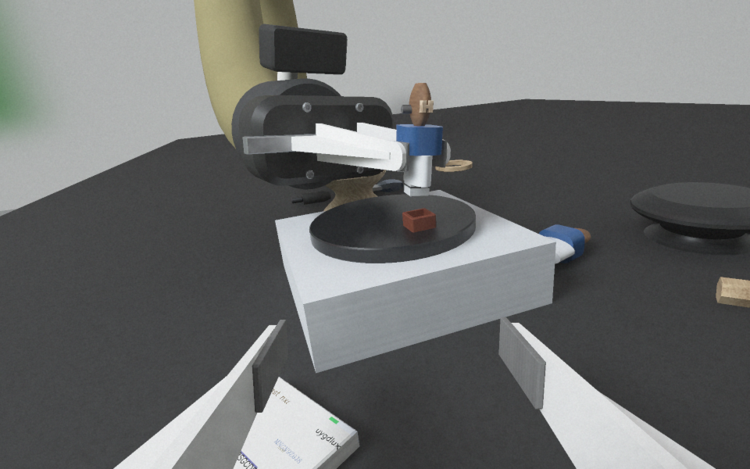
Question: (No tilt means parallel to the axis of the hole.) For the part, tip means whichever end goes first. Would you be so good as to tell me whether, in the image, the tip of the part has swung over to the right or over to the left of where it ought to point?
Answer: It has swung 6° over to the left.
